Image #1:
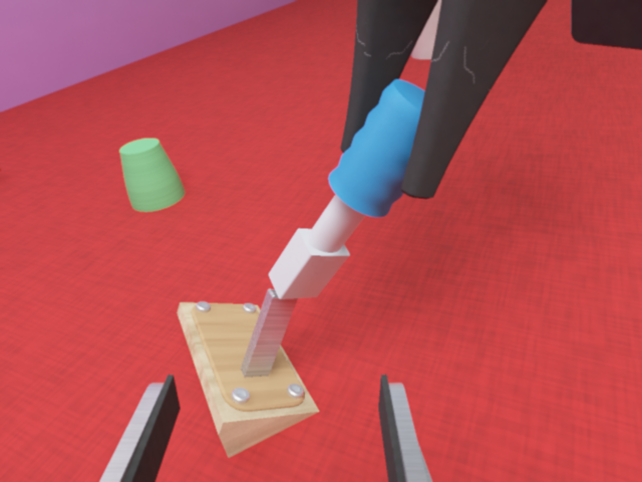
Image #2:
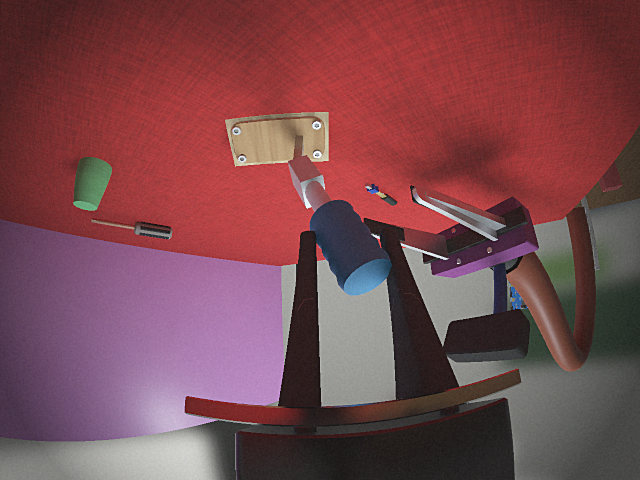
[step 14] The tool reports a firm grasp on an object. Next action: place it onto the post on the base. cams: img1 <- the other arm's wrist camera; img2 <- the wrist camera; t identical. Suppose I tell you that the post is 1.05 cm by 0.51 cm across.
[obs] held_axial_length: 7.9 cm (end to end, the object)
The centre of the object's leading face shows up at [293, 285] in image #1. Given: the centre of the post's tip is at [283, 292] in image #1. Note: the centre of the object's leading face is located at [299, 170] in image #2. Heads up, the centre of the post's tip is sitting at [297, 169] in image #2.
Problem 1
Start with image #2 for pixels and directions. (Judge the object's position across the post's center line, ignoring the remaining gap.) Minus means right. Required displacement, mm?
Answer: 1.3 mm

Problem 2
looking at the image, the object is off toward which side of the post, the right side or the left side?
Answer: the right side
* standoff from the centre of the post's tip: 4.1 mm

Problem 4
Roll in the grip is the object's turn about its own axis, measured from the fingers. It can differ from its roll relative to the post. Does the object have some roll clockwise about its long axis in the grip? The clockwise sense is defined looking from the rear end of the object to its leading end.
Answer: no
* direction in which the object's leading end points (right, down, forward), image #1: [-0.48, 0.67, 0.57]
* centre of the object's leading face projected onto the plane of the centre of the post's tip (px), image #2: [300, 166]
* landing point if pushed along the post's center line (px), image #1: [289, 295]

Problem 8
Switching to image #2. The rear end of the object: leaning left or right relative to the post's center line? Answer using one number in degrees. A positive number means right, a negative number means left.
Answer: 19.3

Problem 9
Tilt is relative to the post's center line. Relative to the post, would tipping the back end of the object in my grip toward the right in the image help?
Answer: No
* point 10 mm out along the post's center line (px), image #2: [296, 178]
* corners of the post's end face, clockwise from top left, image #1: [268, 288], [292, 289], [297, 296], [273, 295]
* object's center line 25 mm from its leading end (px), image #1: [326, 239]

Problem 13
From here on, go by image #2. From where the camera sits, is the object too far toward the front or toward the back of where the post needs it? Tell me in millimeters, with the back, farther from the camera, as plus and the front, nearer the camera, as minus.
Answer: -2.0 mm

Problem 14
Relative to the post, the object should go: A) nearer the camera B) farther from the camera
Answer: B
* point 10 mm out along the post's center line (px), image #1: [291, 269]

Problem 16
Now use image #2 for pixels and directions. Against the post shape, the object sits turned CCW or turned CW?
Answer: CCW

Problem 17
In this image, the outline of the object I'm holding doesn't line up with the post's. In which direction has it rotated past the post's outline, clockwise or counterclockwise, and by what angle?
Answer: Counterclockwise, 7.1°.

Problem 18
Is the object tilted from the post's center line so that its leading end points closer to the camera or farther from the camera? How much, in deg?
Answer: 3.6° farther

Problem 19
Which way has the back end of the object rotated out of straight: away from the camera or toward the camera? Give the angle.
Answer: Toward the camera, 3.6°

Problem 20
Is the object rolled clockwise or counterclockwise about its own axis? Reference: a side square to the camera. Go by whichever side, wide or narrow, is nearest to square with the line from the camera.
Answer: clockwise
